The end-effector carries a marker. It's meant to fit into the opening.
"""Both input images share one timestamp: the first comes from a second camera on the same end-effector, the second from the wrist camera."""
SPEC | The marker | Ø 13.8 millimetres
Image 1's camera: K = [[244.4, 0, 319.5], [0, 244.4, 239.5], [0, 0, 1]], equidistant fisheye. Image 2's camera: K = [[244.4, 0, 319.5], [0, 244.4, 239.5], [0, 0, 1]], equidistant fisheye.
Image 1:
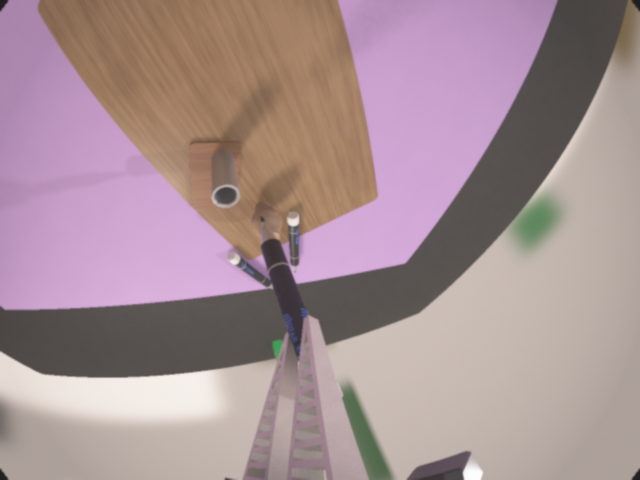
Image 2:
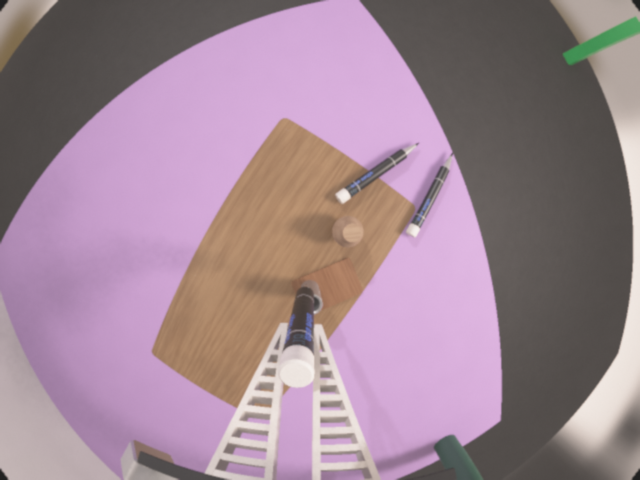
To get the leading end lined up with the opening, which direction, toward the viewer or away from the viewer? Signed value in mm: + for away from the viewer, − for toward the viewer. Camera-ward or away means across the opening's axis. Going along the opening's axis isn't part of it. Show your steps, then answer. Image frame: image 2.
Image 2: leading end at (306, 285), opening at (311, 304)
Image 1: leading end at (261, 216), opening at (225, 196)
Let g be the gap along the axis, d the offset away from image 2's camera, and s the offset to the right in image 2
s ≈ -3.3 mm
In image 2 it looks -17.5 mm out along the axis: 0.34 g + 0.94 d + 0.02 s = -17.5
In image 1 it looks 17.8 mm out along the axis: 0.63 g - 0.34 d + 0.7 s = 17.8
Solving: g = 18.3 mm, d = -25.2 mm
Answer: +25.2
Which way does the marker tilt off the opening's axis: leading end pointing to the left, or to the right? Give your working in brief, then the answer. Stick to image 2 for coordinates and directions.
Leading end at (306, 285)
50 mm back along its center line: (303, 304)
If it were straight, that would be at (307, 304)
The difference has a component of 3.2 px to the left
At about 1.48 px/mm, that's 3.2 / 1.48 = 2.2 mm
Its rear end leans asin(2.2 / 50) = 3° that way, so its leading end points to the right
Answer: right
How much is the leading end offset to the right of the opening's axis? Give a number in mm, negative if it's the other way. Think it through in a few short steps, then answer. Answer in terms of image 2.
Leading end at (306, 285), opening at (311, 304)
Gap along the axis ≈ 18.3 mm
Pushed straight in, it lands at (306, 279)
Its miss has a component of 3.5 px to the left
Scale that way ≈ 1.05 px/mm
Offset = 3.5 / 1.05 = 3.3 mm
Answer: -3.3
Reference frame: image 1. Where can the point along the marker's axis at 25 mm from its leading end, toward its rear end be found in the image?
(269, 241)
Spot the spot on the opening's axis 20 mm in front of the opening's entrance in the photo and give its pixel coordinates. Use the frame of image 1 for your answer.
(228, 215)
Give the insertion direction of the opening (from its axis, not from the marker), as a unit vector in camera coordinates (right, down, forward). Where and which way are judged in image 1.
[-0.34, -0.74, 0.58]
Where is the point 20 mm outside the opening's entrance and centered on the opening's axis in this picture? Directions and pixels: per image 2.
(312, 312)
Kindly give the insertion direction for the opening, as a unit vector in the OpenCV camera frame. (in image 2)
[-0.07, -0.09, 0.99]
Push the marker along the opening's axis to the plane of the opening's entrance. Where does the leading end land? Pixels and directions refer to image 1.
(257, 200)
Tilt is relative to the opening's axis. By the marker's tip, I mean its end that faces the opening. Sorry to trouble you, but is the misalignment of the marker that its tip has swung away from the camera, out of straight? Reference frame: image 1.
Yes
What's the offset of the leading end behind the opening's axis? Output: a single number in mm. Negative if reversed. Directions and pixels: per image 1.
+10.4
